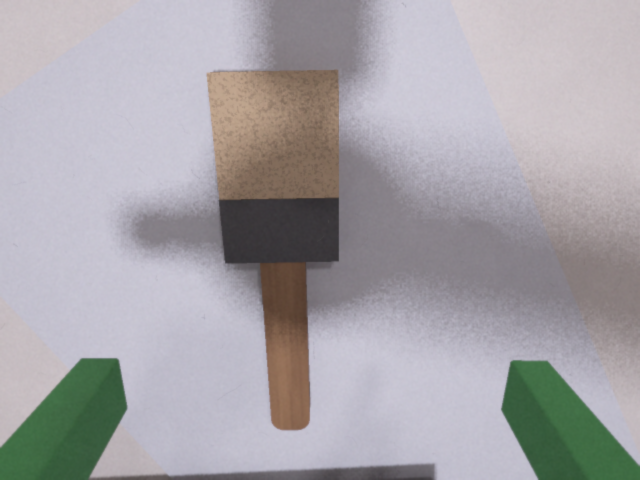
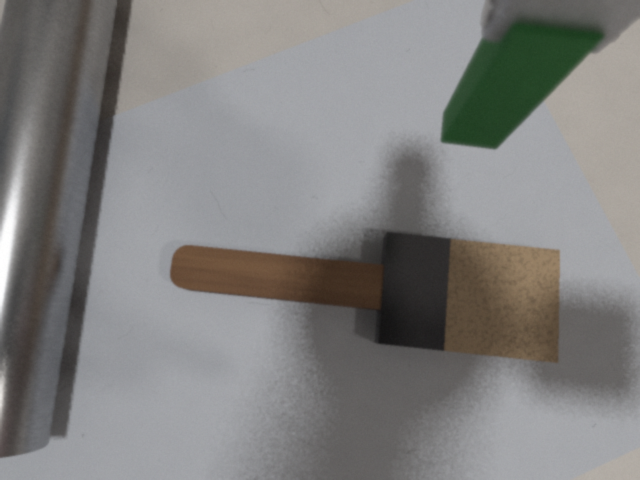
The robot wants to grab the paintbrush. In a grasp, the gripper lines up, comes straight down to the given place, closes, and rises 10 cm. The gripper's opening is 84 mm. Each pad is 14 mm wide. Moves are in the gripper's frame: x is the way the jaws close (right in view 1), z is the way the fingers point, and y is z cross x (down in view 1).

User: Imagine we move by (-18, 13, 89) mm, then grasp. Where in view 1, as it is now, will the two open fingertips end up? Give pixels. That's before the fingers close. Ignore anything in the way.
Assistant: (171, 267) and (375, 268)

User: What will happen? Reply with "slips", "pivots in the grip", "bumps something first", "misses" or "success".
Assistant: success
